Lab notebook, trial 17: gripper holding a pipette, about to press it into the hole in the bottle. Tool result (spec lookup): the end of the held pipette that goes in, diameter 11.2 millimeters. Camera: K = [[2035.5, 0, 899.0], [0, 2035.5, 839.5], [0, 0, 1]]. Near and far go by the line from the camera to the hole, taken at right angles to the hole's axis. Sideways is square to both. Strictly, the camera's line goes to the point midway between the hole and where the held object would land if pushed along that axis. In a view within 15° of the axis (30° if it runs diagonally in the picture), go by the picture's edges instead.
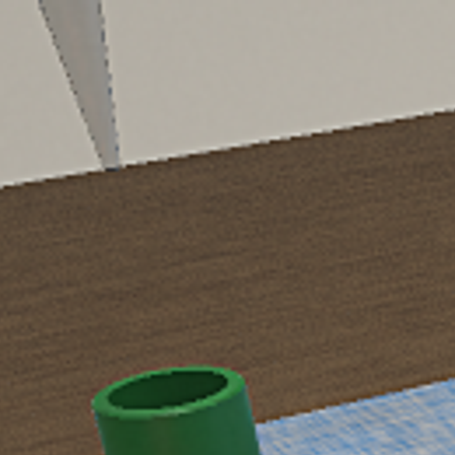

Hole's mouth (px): (168, 389)
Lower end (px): (112, 170)
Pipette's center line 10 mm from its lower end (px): (93, 94)
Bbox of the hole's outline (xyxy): [106, 370, 228, 409]
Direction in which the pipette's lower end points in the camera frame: [0.06, 0.85, 0.52]
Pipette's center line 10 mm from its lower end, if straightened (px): (93, 94)
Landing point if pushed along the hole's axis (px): (166, 387)
